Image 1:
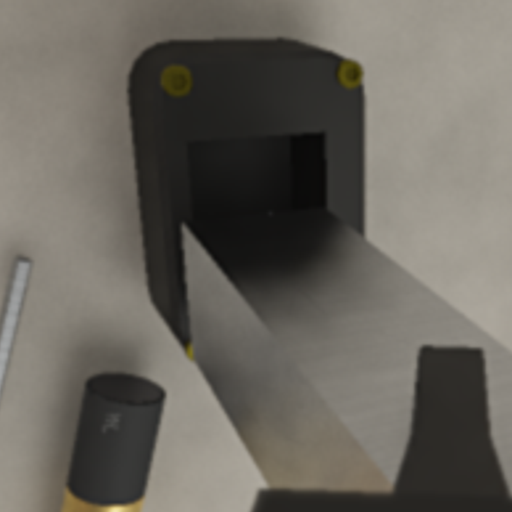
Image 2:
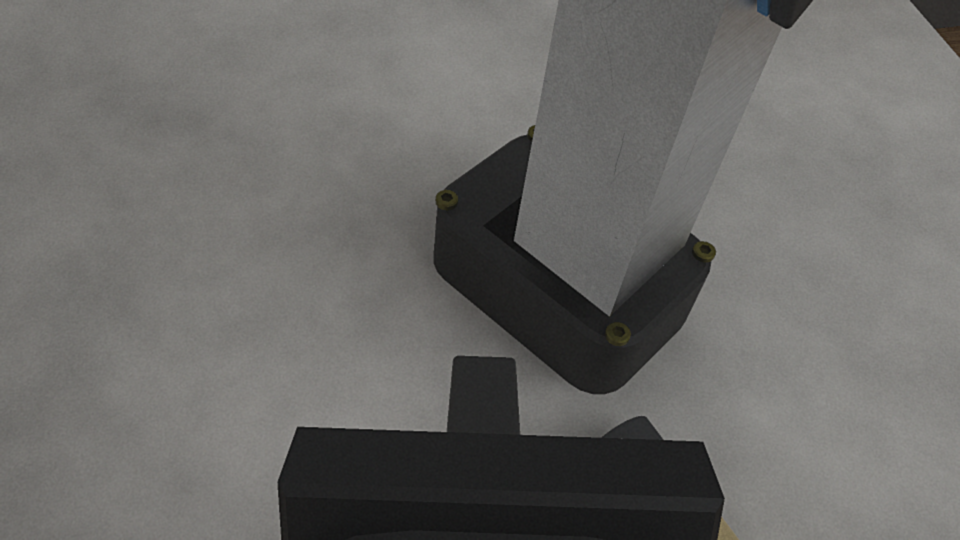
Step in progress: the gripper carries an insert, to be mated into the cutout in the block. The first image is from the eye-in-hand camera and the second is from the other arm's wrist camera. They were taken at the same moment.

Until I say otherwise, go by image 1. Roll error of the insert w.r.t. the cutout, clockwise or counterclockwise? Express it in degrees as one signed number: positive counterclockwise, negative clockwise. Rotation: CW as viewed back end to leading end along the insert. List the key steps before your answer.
Across its leading end, its midline runs from (187, 292) to (325, 273)
Matched to the cutout, that would run from (187, 292) to (325, 273)
So it's rolled about 0°
Answer: 0

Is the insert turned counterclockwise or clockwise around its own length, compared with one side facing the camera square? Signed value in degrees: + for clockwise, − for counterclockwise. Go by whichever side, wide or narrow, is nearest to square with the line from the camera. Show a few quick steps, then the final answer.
Across its leading end, its midline runs from (187, 292) to (325, 273)
Square to the camera, that would run from (203, 329) to (312, 237)
So it's rolled about 35° clockwise
Answer: 35

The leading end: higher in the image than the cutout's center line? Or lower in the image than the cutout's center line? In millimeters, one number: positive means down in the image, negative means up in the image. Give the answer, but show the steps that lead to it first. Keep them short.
Leading end at (258, 282), cutout at (262, 206)
Gap along the axis ≈ 11.7 mm
Pushed straight in, it lands at (243, 267)
Its miss has a component of 57.4 px down in the image
Scale that way ≈ 3.83 px/mm
Offset = 57.4 / 3.83 = 15.0 mm
Answer: 15.0

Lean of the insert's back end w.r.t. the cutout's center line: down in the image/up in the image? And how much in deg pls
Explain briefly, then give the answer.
Leading end at (258, 282)
50 mm back along its center line: (335, 369)
If it were straight, that would be at (341, 364)
The difference has a component of 3.5 px down in the image
At about 4.52 px/mm, that's 3.5 / 4.52 = 0.8 mm
Its back end leans asin(0.8 / 50) = 1° that way, so its leading end points up in the image
Answer: down, 1 degree
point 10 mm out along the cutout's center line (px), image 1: (275, 217)
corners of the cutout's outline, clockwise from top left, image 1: (186, 141), (326, 131), (328, 263), (197, 282)
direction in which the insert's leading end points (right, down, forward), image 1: [-0.47, -0.38, 0.80]
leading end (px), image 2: (600, 243)
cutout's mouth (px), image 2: (564, 228)
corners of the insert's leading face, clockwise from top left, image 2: (513, 240), (591, 177), (684, 245), (609, 316)
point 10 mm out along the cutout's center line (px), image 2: (570, 206)
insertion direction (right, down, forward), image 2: [-0.09, 0.60, 0.80]
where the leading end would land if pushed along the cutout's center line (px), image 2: (592, 268)

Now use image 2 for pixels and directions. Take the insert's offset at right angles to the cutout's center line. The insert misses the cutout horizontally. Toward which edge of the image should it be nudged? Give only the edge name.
left

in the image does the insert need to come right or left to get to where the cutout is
left
